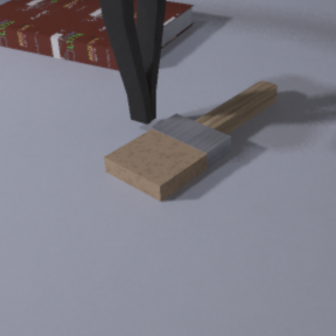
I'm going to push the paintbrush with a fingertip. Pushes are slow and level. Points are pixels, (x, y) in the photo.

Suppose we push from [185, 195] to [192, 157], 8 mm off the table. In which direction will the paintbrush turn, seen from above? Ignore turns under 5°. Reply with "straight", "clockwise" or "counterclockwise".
clockwise
